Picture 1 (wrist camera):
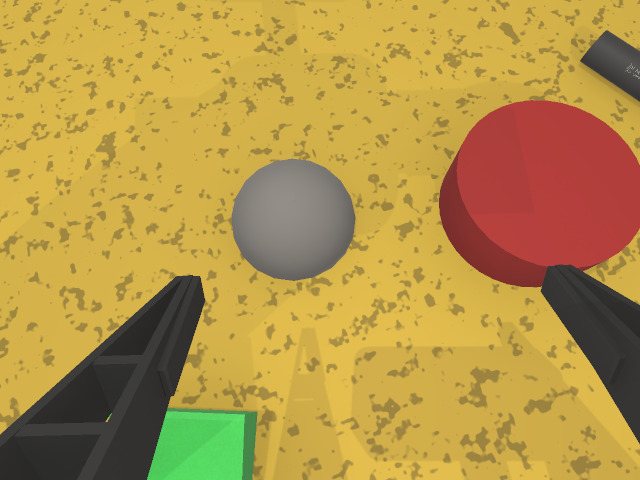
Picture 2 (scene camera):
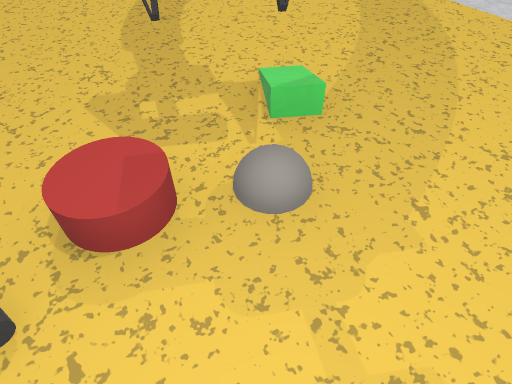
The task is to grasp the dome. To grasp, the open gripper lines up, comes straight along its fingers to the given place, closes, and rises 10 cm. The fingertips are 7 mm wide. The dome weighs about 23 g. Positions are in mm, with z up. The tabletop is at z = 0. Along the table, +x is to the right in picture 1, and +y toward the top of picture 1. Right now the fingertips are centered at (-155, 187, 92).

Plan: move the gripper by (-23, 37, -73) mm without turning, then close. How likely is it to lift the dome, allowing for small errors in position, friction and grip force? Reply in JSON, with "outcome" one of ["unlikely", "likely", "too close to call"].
{"outcome": "unlikely"}
